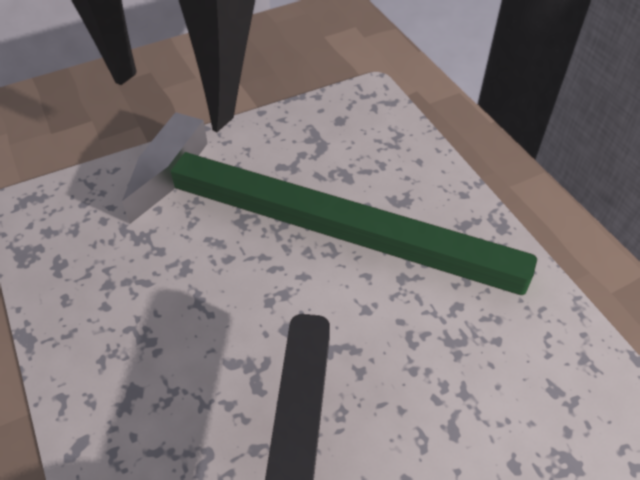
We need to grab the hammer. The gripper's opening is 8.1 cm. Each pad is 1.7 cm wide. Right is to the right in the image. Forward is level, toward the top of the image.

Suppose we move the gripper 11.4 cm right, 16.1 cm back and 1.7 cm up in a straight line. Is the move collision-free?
Yes
